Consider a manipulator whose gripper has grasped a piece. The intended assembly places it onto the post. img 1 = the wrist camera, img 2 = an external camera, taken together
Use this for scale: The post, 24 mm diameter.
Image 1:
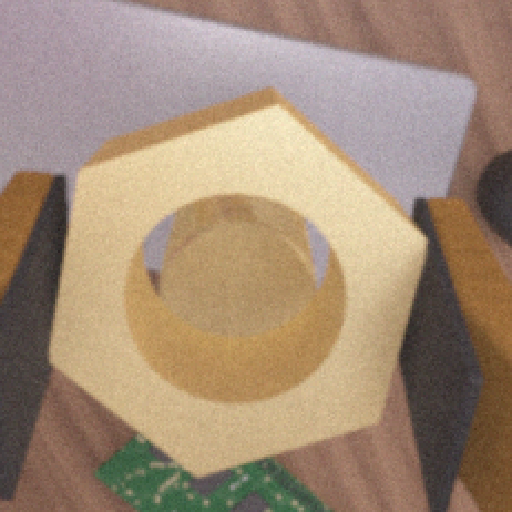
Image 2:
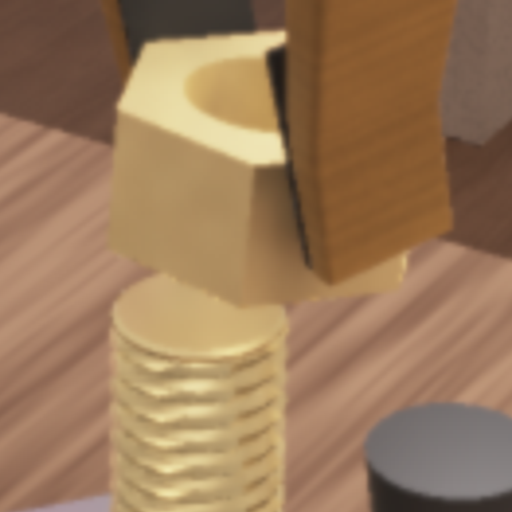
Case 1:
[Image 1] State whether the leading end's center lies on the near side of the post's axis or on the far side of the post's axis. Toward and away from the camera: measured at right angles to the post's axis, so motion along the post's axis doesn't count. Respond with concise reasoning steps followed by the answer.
Image 1: leading end at (236, 250), post at (238, 296)
Image 2: leading end at (263, 234), post at (198, 309)
Let g be the gap along the axis, d the offset away from image 1's camera, and s the offset to the right in image 1
s ≈ -0.5 mm
In image 1 it looks -6.1 mm out along the axis: 0.4 g + 0.92 d = -6.1
In image 2 it looks 10.0 mm out along the axis: 0.87 g - 0.26 d - 0.42 s = 10.0
Solving: g = 8.2 mm, d = -10.2 mm
Answer: Near side
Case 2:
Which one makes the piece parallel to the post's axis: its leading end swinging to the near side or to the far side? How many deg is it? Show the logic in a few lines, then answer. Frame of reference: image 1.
Leading end at (236, 250)
20 mm back along its center line: (235, 300)
If it were straight, that would be at (234, 314)
The difference has a component of 12.8 px to the near side
At about 8.19 px/mm, that's 12.8 / 8.19 = 1.6 mm
Its back end leans asin(1.6 / 20) = 5° that way, so its leading end points to the far side
Answer: 5° to the near side
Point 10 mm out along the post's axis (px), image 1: (237, 326)
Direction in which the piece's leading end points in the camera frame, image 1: [-0.02, -0.27, 0.96]
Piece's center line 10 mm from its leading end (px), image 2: (270, 166)
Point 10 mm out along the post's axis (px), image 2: (199, 243)
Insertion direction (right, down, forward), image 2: [0.00, 0.89, 0.46]
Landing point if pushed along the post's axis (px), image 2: (262, 288)
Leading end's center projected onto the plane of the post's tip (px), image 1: (236, 230)
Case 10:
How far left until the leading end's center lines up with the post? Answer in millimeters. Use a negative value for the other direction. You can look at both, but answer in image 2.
8.4
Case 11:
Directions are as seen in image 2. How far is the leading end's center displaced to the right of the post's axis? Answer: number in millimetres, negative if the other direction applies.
8.4
